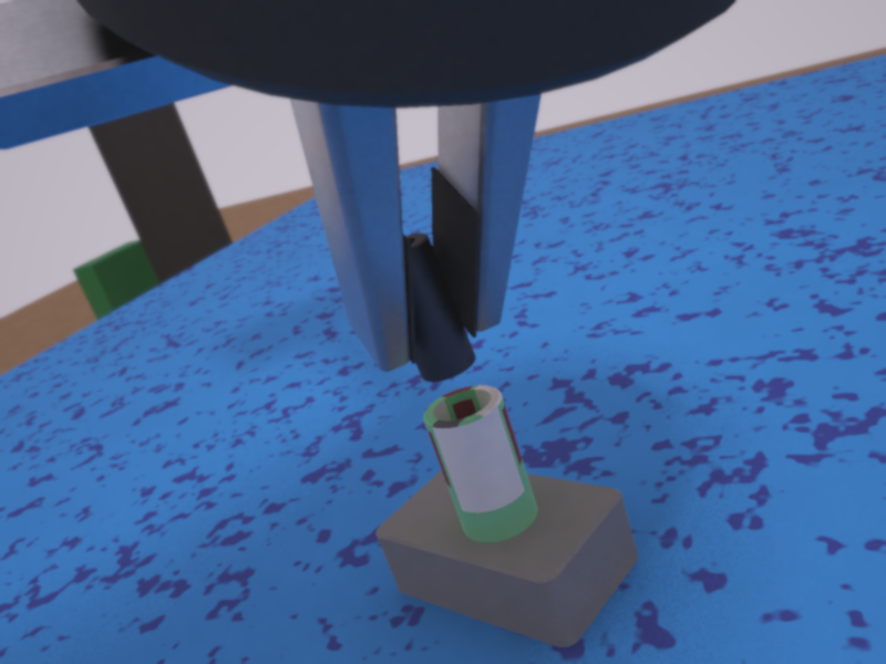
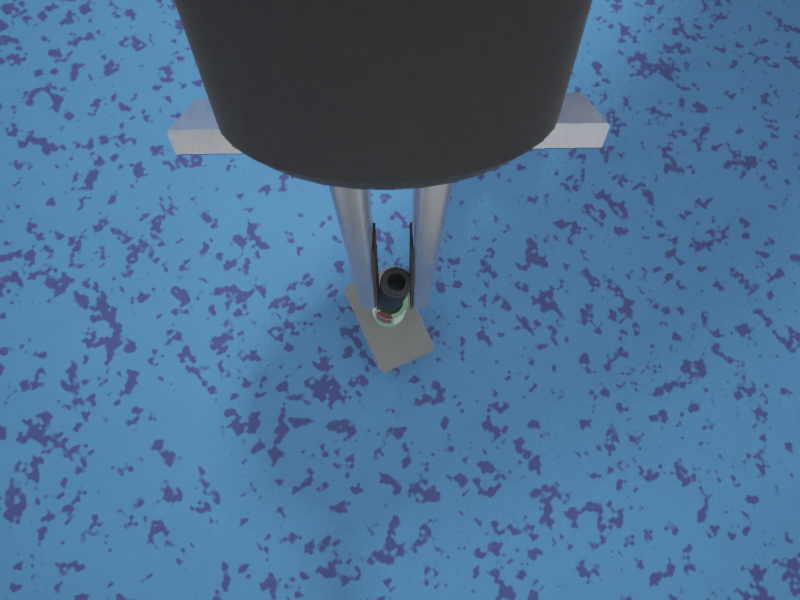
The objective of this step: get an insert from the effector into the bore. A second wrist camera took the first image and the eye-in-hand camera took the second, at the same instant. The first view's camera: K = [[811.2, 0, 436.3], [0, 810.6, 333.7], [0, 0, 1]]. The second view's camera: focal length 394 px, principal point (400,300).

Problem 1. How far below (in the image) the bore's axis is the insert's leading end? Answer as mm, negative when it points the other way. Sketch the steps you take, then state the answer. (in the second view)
Bottom at (390,296), bore at (389,300)
Gap along the axis ≈ 8.0 mm
Pushed straight in, it lands at (389,300)
Its miss has a component of 0.1 px down in the image
Scale that way ≈ 2.43 px/mm
Offset = 0.1 / 2.43 = 0.0 mm
So: 0.0

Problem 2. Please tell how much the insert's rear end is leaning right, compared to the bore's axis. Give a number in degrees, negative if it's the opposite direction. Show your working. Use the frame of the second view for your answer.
Bottom at (390,296)
20 mm back along its center line: (395,284)
If it were straight, that would be at (391,284)
The difference has a component of 3.7 px right
At about 2.98 px/mm, that's 3.7 / 2.98 = 1.2 mm
Its rear end leans asin(1.2 / 20) = 3° that way, so its bottom points left
So: +3
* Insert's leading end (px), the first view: (448,366)
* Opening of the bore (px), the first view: (461,404)
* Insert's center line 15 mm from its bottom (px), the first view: (418,292)
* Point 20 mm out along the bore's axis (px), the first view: (428,305)
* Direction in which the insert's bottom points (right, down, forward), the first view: [0.35, 0.86, 0.36]
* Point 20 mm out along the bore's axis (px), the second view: (391,290)
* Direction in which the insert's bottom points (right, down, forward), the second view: [-0.11, 0.19, 0.98]
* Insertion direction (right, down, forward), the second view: [-0.05, 0.19, 0.98]
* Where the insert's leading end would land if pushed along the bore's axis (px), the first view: (461,404)
